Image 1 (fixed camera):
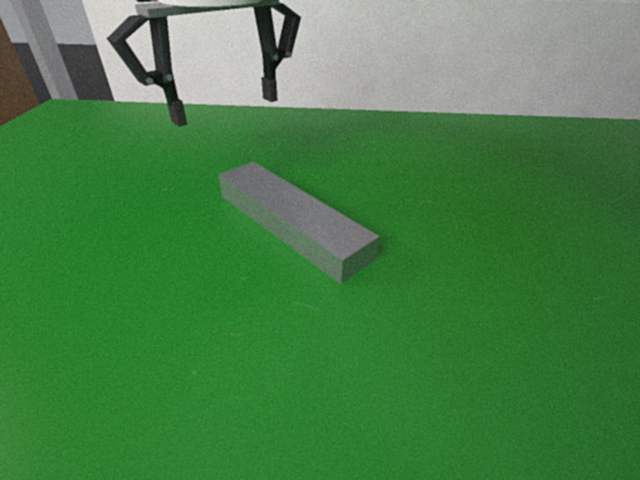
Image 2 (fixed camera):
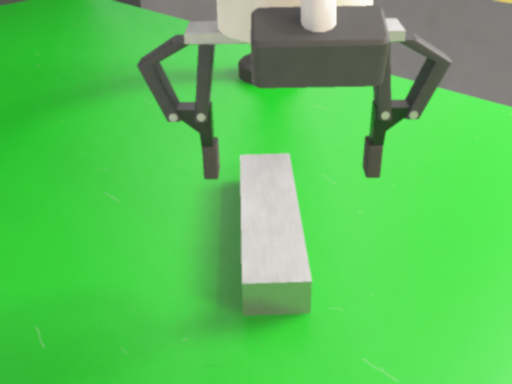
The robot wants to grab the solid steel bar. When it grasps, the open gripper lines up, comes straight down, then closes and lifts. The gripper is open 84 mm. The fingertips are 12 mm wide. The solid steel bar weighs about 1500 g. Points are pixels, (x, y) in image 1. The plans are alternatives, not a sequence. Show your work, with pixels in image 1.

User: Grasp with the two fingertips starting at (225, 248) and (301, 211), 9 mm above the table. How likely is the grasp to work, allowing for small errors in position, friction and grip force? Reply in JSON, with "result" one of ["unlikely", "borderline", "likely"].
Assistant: Way in: a finger hits the solid steel bar at (306, 199).
Answer: {"result": "unlikely"}

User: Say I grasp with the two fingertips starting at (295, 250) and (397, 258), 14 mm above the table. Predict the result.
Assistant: Way in: clear.
The fingers overlap it by 12 mm from their tips.
They meet a corner or a slope.
That's too steep for friction to hold.
Answer: It slips out as the fingers close.
